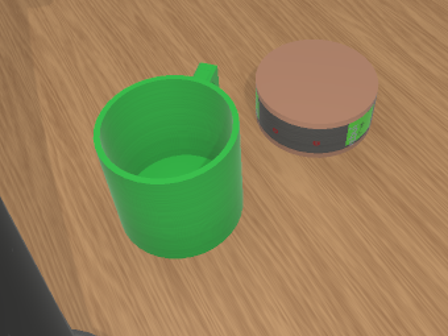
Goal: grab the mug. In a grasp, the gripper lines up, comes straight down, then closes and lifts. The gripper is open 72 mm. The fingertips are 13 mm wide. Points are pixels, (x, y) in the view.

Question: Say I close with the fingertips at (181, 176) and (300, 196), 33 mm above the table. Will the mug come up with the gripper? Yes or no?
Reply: Yes
